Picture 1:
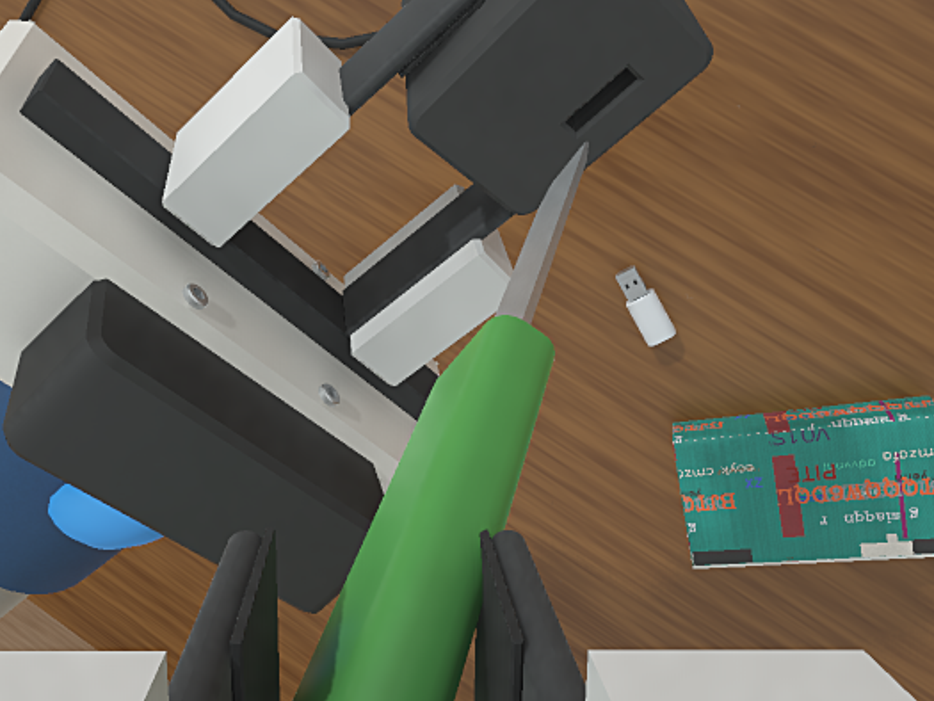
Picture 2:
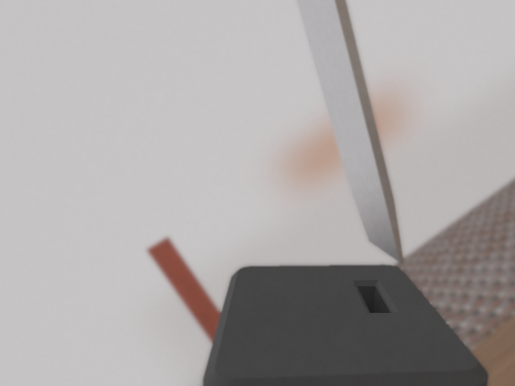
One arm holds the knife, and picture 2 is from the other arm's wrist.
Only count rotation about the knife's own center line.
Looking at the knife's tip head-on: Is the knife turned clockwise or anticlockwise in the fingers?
Anticlockwise
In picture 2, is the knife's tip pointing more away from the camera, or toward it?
Away
